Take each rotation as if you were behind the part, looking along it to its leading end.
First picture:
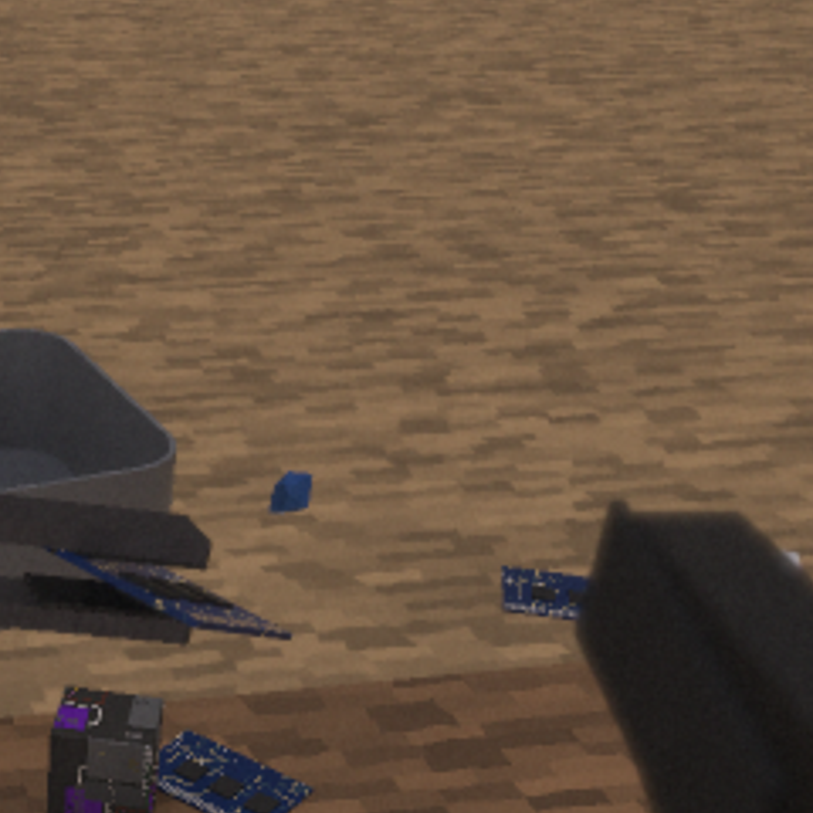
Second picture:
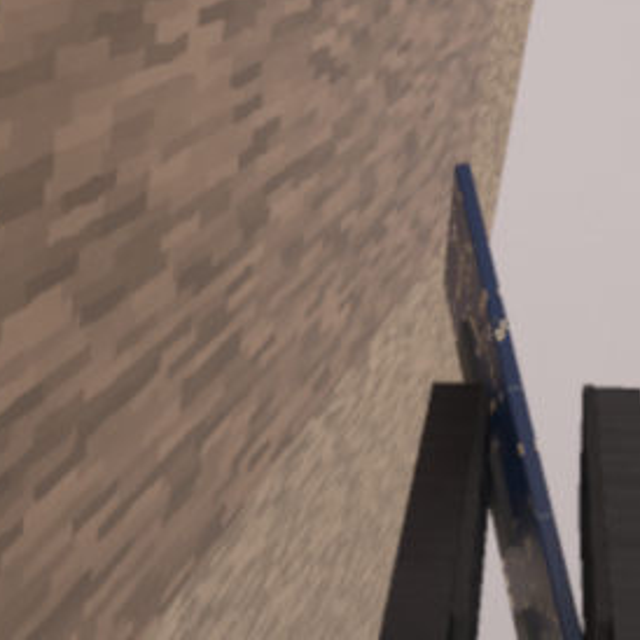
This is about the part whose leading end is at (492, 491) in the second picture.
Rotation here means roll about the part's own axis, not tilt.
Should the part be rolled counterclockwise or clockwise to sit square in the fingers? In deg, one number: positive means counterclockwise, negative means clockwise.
-16

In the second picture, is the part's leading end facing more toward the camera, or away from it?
Away

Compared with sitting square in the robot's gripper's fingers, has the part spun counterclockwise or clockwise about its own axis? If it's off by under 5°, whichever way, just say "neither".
Counterclockwise
